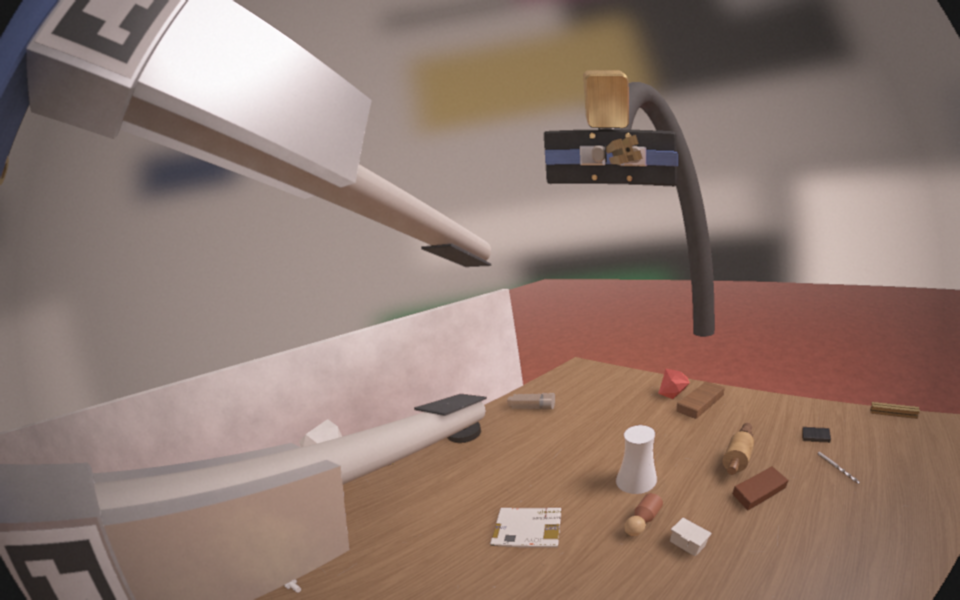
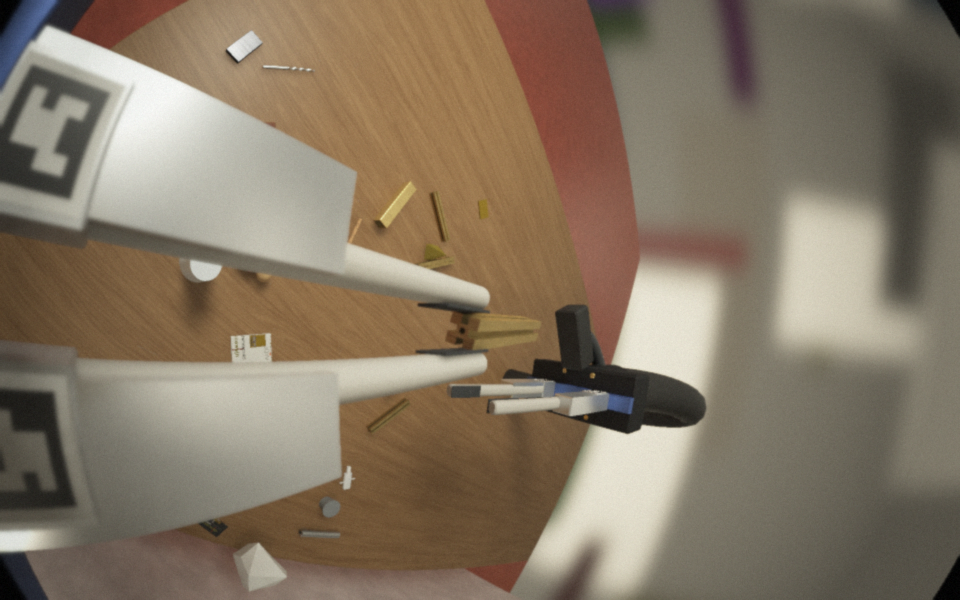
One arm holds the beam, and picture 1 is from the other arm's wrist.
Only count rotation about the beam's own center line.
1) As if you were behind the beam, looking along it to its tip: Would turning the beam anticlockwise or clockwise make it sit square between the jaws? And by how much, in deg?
15.5° anticlockwise
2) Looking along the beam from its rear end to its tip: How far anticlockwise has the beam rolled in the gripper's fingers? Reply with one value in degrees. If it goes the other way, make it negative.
-15.5
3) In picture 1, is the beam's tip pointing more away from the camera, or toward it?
Toward
